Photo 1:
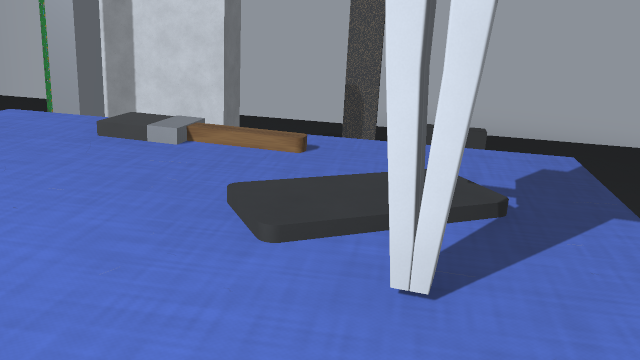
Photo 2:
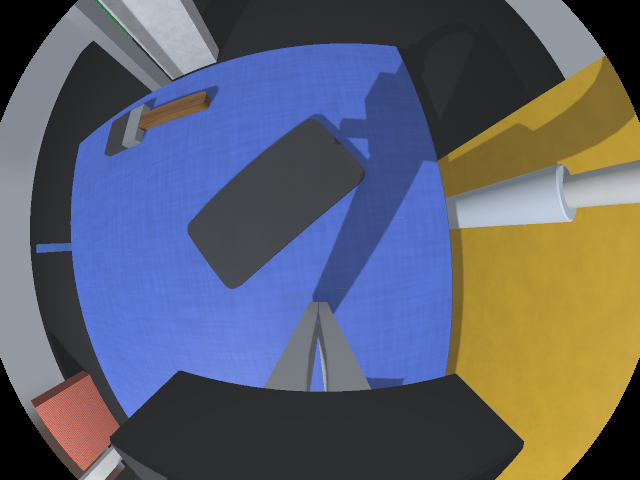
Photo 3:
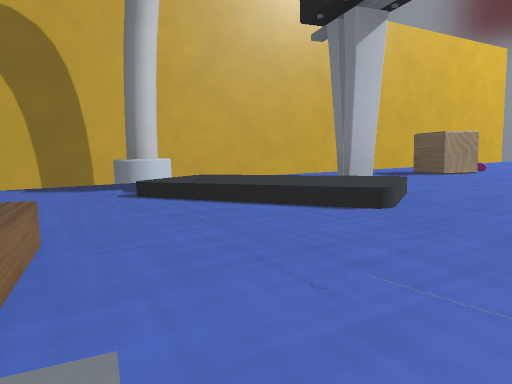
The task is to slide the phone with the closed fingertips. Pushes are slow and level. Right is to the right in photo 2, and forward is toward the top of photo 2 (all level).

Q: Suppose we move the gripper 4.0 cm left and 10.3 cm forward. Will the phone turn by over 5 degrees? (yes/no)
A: no
